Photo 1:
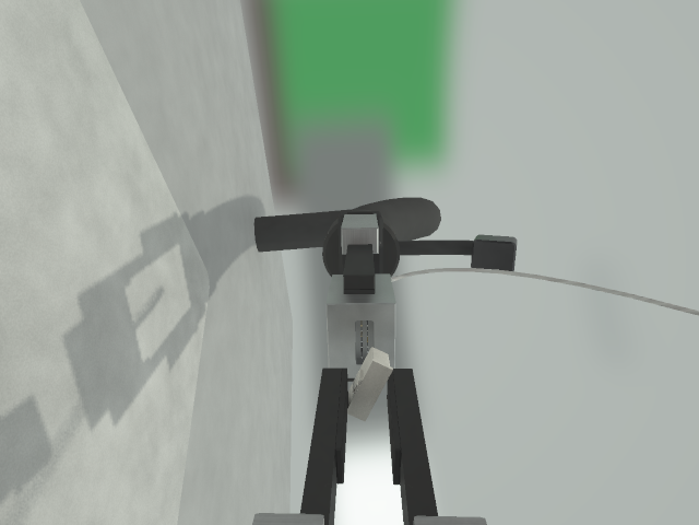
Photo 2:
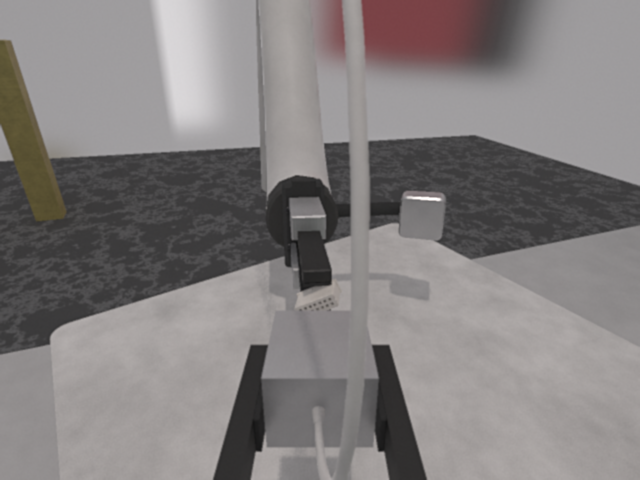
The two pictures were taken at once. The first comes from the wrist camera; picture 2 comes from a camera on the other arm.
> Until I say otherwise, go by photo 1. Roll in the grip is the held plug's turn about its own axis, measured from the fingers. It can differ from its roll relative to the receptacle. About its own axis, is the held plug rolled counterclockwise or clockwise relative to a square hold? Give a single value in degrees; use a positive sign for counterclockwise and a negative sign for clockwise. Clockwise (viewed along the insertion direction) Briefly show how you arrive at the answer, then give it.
Across its leading end, its midline runs from [359, 369] to [376, 376]
Square in the fingers, that would run from [358, 373] to [377, 373]
So it's rolled about 26° clockwise
Answer: -26

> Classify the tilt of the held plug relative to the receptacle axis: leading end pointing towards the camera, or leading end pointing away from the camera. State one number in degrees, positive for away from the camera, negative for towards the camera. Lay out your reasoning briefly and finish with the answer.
If it were straight, the held plug would be seen about 32° from end-on
It's seen about 26° from end-on
Its rear end leans 32 - 26 = 6° towards the camera, so its leading end points away from the camera
Answer: 6

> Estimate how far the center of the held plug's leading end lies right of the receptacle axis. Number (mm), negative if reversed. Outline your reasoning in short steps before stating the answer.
Leading end at [368, 373], receptacle at [364, 343]
Gap along the axis ≈ 24.7 mm
Pushed straight in, it lands at [367, 345]
Its miss has a component of 2.9 px right
Scale that way ≈ 1.98 px/mm
Offset = 2.9 / 1.98 = 1.5 mm
Answer: 1.5

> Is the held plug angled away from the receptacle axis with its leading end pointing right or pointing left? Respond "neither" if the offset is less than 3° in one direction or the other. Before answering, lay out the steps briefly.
Leading end at [368, 373]
10 mm back along its center line: [368, 384]
If it were straight, that would be at [368, 386]
The difference has a component of 0.1 px right
At about 2.38 px/mm, that's 0.1 / 2.38 = 0.0 mm
Its rear end leans asin(0.0 / 10) = 0° that way
Answer: neither

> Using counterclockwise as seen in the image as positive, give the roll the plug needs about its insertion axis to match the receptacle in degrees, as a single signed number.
26

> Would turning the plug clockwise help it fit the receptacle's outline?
No.
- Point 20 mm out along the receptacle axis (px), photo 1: [364, 364]
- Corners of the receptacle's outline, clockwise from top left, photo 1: [355, 320], [373, 320], [373, 364], [355, 364]
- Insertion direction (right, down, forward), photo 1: [0.03, -0.29, 0.96]
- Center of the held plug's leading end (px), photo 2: [316, 307]
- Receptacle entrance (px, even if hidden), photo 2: [318, 337]
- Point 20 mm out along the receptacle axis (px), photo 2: [318, 314]
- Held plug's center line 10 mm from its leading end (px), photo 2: [318, 297]
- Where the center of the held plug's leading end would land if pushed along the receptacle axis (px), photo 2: [315, 334]

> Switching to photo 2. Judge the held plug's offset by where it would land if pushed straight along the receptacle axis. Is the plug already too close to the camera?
Yes
